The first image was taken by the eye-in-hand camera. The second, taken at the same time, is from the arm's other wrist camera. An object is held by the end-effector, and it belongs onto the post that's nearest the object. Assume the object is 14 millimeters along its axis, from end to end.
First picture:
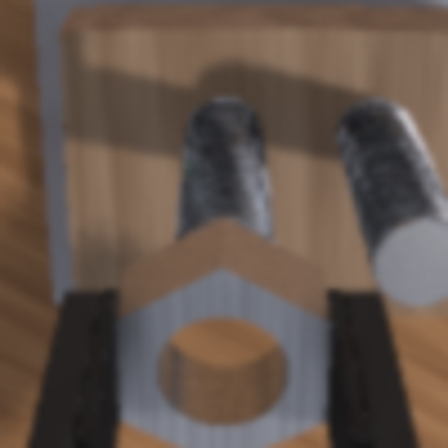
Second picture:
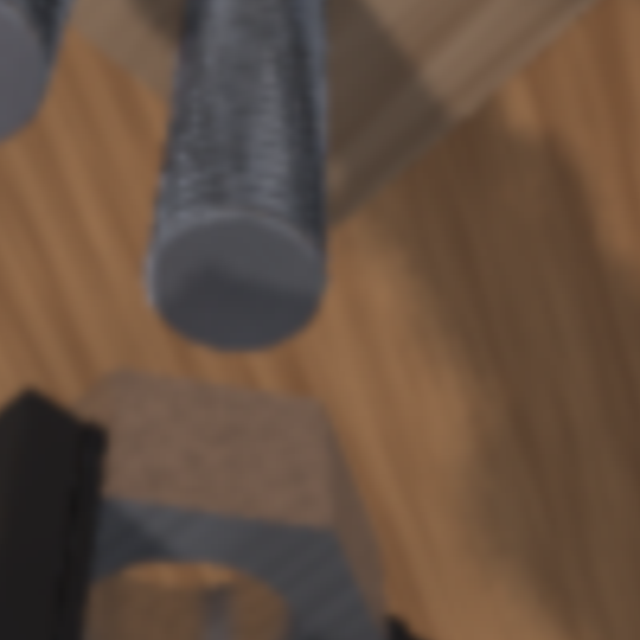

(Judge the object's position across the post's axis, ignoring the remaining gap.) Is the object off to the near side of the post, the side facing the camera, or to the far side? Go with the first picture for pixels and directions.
near
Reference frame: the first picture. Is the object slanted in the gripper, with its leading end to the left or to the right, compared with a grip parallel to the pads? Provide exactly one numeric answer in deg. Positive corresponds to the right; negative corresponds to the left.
1
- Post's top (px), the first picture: (224, 264)
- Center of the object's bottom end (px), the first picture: (224, 315)
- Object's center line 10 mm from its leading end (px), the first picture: (223, 357)
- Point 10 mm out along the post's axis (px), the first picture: (224, 294)
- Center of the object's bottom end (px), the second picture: (184, 511)
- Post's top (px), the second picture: (234, 287)
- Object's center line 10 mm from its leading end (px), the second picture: (182, 607)
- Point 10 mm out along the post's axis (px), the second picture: (229, 362)
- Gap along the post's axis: 24.1 mm
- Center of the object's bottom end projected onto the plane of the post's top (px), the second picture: (204, 313)
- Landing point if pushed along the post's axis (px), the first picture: (224, 240)
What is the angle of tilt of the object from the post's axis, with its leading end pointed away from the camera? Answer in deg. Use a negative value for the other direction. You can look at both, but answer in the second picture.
2
